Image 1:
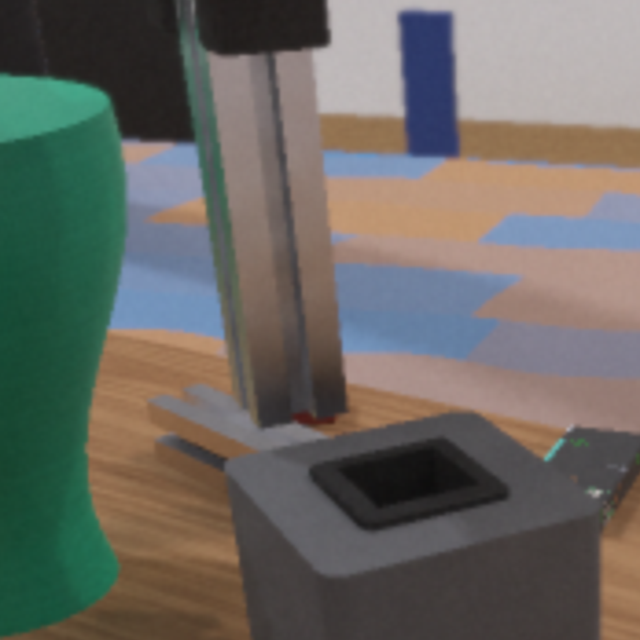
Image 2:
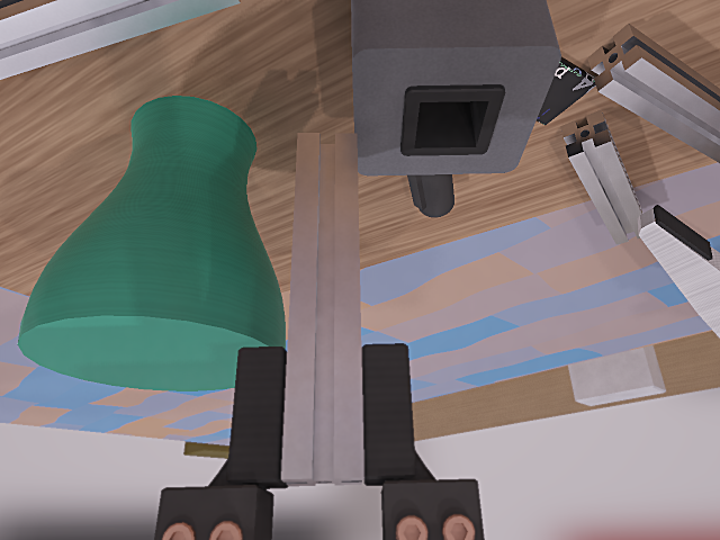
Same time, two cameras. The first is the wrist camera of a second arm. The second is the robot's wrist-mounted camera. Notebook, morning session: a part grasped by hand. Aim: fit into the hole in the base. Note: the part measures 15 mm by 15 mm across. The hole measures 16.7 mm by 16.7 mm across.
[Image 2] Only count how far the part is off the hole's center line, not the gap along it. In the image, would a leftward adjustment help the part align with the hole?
No

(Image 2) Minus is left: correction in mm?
32.0 mm

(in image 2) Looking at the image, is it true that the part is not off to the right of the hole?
Yes

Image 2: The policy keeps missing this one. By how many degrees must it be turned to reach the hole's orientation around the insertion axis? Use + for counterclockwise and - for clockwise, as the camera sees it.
3°

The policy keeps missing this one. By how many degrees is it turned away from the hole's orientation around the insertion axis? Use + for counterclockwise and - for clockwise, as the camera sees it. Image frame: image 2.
-3°

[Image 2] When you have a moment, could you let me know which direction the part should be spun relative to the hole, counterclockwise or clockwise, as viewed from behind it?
Counterclockwise

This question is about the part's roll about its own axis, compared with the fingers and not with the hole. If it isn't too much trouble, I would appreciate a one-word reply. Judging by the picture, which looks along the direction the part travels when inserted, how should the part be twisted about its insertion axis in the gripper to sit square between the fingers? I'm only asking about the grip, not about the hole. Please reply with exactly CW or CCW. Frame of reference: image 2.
CCW

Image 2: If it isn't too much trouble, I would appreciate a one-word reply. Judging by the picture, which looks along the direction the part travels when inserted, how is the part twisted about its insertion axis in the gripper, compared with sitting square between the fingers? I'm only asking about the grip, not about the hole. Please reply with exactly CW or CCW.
CW

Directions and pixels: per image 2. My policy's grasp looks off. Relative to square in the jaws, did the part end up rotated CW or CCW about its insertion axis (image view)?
CW

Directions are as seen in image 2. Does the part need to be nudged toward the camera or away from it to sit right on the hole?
Toward it

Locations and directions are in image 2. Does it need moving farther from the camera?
No.

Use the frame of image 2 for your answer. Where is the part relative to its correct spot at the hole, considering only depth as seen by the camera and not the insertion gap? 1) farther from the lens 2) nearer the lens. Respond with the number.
1
